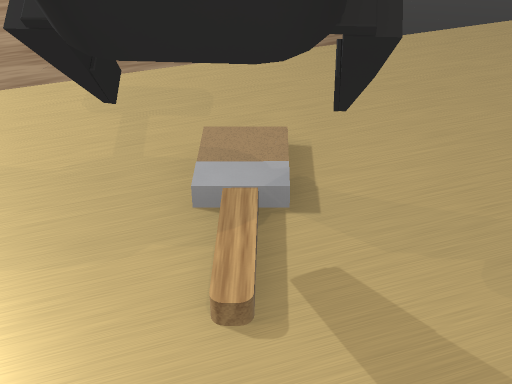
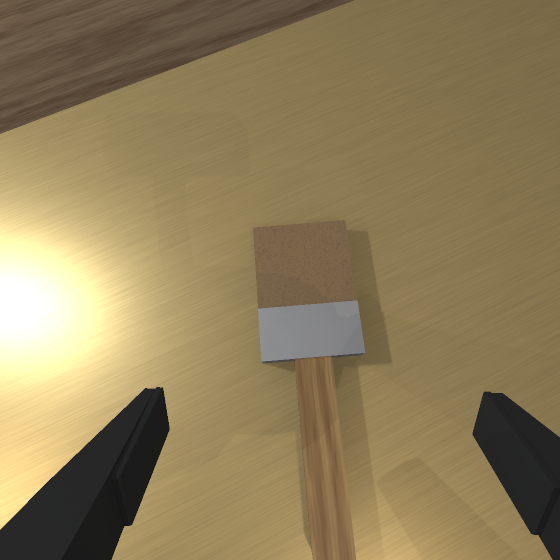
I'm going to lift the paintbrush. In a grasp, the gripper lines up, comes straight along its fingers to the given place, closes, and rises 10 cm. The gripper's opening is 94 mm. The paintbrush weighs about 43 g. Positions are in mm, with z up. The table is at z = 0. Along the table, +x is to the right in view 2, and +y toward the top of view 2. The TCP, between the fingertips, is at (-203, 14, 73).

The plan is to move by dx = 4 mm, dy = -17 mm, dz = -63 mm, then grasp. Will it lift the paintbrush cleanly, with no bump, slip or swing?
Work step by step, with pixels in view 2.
Open fingertips: (215, 442) and (422, 445)
Their height above the table: 11 mm
Way in: clear.
The fingers overlap it by 9 mm from their tips.
Width at the pads: 18 mm
Once gripped, the pads press on it about 5° from head-on.
Weight: about 43 g
Center of mass: (311, 344)
The pads can hold that.
Answer: Yes.
